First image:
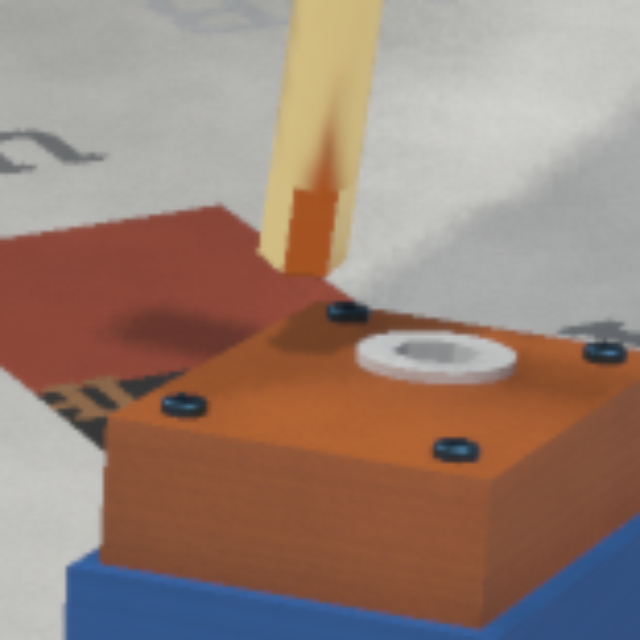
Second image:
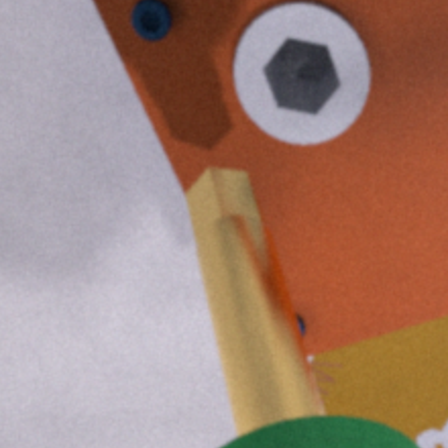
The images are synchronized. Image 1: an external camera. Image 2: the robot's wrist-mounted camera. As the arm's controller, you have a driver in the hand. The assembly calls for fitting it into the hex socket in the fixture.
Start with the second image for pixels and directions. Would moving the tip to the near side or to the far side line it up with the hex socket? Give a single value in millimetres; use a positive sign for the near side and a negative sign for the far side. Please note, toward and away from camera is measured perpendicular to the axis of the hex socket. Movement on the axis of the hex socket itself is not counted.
+11.9

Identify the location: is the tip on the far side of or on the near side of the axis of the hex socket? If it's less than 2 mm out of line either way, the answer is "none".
far side

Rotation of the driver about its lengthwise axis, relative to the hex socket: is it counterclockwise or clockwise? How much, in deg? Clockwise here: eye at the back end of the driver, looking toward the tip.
clockwise, 3°

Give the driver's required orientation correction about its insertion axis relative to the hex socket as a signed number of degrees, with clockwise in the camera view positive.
-3°

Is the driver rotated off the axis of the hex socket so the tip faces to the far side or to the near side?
near side

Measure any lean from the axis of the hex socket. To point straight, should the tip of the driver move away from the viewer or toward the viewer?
away

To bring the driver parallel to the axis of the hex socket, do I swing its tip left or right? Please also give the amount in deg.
right, 14°

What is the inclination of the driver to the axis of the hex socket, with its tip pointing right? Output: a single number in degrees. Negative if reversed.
-14

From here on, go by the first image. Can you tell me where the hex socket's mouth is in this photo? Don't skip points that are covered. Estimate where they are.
[437, 351]

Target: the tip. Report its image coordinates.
[302, 260]

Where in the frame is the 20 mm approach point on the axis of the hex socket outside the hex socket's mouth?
[449, 153]

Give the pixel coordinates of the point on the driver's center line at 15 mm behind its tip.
[320, 125]

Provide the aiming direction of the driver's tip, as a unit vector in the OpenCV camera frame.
[-0.13, 0.88, 0.46]

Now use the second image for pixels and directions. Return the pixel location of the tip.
[221, 196]

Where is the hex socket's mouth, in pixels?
[302, 77]

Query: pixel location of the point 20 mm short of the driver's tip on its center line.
[250, 306]

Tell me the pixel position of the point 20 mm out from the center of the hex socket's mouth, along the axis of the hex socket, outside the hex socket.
[295, 149]

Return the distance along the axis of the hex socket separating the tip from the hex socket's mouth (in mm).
8.8 mm

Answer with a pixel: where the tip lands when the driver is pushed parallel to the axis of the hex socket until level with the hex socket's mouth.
[228, 163]

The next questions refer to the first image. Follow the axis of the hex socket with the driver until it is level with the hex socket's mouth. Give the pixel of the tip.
[296, 348]

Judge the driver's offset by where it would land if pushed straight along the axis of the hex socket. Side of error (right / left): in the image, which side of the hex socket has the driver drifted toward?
Left

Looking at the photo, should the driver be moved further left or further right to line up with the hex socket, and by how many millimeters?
Further right, 13.7 mm
